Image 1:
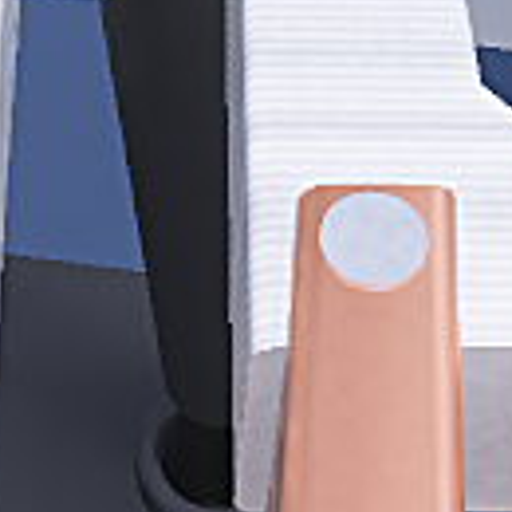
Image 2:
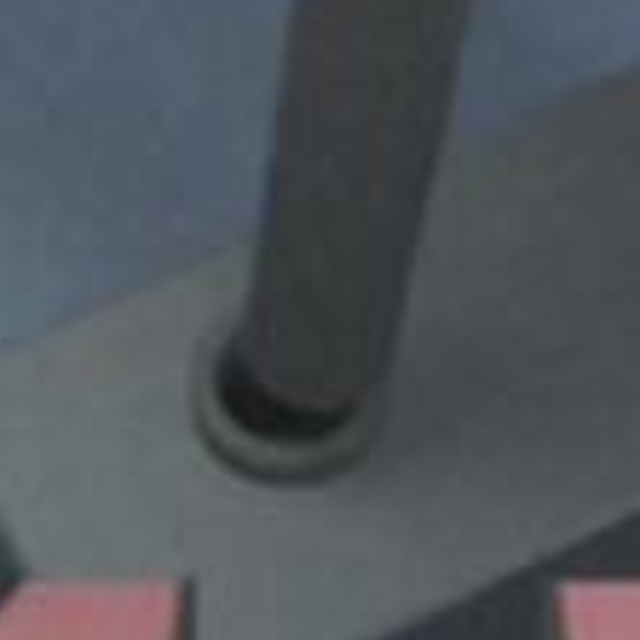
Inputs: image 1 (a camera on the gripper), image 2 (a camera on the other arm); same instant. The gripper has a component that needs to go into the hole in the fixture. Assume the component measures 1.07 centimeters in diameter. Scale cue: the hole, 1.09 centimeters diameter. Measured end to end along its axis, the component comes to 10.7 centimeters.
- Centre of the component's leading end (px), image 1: (223, 369)
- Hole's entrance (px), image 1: (219, 449)
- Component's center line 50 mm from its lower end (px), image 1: (179, 31)
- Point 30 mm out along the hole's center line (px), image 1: (237, 266)
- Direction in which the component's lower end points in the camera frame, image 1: [0.03, 0.71, 0.71]
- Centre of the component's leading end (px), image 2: (316, 346)
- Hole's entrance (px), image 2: (289, 375)
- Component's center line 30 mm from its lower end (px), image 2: (367, 79)
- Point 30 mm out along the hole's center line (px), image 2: (300, 159)
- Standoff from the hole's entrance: 8.9 mm
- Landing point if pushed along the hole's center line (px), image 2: (313, 403)
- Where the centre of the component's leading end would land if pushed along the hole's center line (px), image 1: (219, 420)

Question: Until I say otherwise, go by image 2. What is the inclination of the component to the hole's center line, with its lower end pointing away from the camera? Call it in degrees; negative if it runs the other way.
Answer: -5

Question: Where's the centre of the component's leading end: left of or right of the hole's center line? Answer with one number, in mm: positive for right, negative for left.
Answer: 1.8

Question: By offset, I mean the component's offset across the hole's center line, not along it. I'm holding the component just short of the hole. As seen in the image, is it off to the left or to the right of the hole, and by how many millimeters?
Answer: To the right, 1.8 mm

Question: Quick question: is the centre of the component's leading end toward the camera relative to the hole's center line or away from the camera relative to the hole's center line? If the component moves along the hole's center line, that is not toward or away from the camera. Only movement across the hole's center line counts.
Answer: Toward

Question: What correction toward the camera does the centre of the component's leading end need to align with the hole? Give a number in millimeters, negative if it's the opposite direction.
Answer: -2.2
